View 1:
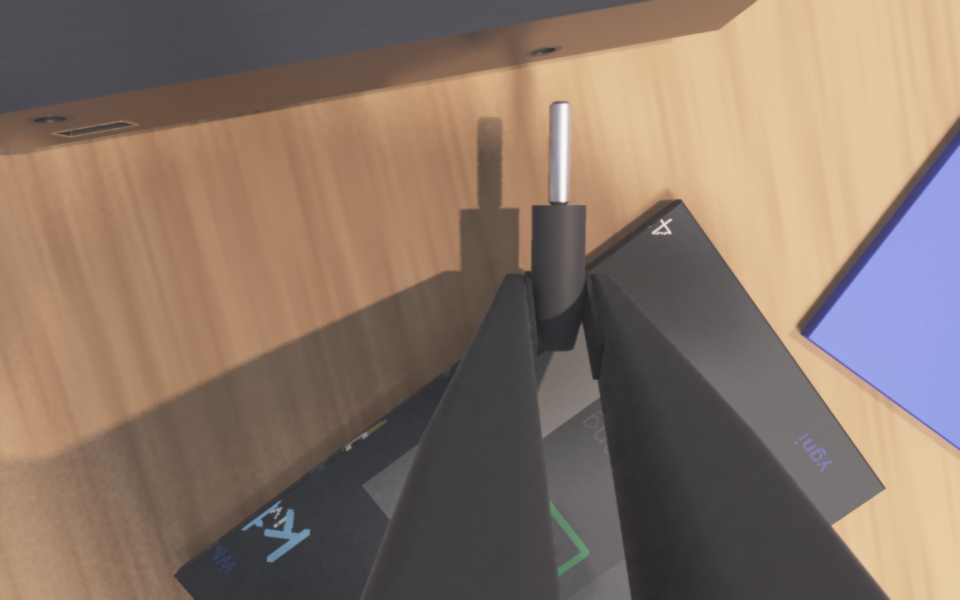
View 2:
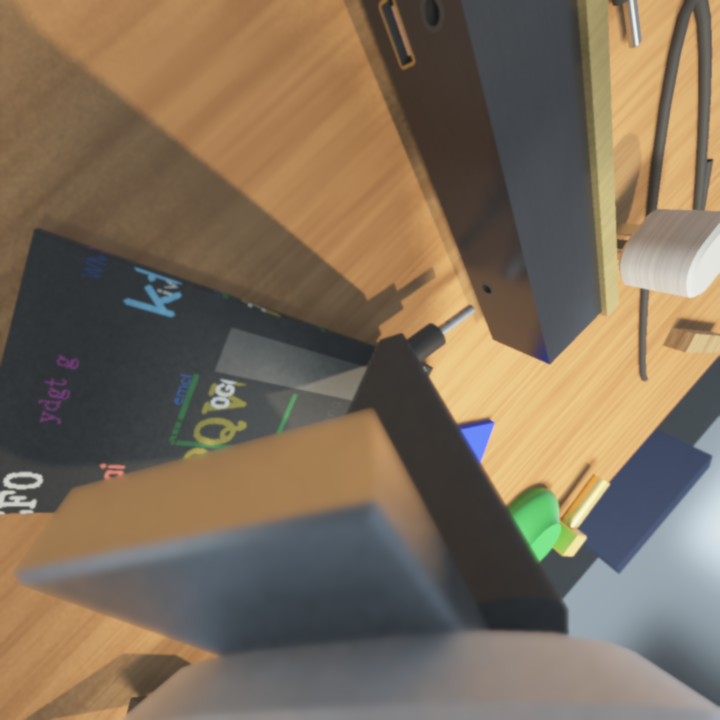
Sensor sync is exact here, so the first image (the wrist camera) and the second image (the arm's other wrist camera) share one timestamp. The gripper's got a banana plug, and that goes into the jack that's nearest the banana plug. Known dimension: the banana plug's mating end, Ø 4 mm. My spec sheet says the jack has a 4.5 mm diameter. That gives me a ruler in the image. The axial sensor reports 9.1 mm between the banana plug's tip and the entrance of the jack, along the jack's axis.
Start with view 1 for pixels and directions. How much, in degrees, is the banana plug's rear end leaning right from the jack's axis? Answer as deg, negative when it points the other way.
-9
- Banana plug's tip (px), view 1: (560, 102)
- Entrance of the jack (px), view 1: (543, 51)
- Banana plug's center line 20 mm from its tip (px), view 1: (558, 216)
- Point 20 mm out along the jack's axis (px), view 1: (560, 165)
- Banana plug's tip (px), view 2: (472, 308)
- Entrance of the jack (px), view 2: (486, 289)
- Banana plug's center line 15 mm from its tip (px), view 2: (442, 329)
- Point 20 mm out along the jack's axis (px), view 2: (450, 323)
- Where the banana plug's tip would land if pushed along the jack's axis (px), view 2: (488, 292)
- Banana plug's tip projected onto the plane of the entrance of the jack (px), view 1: (552, 49)
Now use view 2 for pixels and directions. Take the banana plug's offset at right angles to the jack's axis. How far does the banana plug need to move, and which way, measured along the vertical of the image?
1.4 mm toward the top
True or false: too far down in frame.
True
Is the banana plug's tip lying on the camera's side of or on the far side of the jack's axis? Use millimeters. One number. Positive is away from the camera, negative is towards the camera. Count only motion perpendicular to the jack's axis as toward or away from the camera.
+0.9
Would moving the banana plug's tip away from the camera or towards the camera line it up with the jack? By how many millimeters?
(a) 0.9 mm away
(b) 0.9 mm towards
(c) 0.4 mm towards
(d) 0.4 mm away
b
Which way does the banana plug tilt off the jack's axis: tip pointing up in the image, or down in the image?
Down
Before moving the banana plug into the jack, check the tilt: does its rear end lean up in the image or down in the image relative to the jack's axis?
Up
